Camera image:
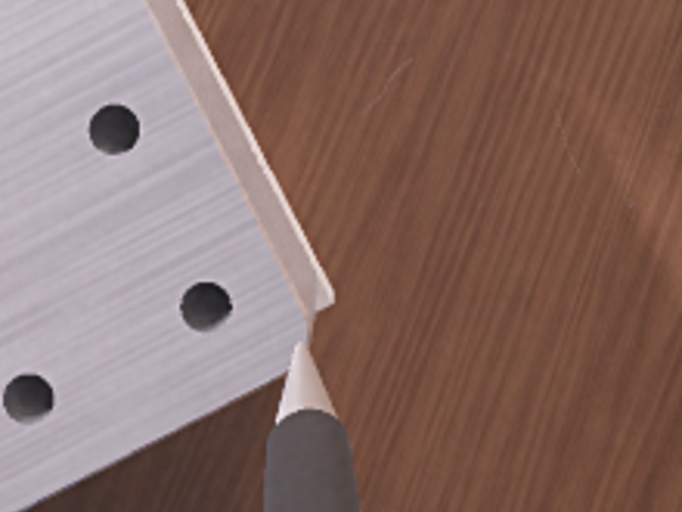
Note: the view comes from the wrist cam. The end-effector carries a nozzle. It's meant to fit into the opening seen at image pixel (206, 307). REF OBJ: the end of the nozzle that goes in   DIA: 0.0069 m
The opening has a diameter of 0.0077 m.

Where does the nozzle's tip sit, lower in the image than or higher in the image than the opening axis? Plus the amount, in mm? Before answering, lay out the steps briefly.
Tip at (301, 347), opening at (206, 307)
Gap along the axis ≈ 38.9 mm
Pushed straight in, it lands at (311, 278)
Its miss has a component of 28.6 px toward the top of the picture
Scale that way ≈ 6.71 px/mm
Offset = 28.6 / 6.71 = 4.3 mm
Answer: higher, 4.3 mm

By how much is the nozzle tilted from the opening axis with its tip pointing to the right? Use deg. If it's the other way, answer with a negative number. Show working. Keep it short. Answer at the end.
Tip at (301, 347)
30 mm back along its center line: (307, 437)
If it were straight, that would be at (288, 432)
The difference has a component of 19.0 px to the right
At about 10.64 px/mm, that's 19.0 / 10.64 = 1.8 mm
Its tail end leans asin(1.8 / 30) = 3° that way, so its tip points to the left
Answer: -3
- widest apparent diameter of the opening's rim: 52 px
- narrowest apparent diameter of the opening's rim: 51 px
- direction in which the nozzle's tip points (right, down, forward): [-0.06, -0.02, 1.00]
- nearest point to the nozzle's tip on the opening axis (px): (167, 383)
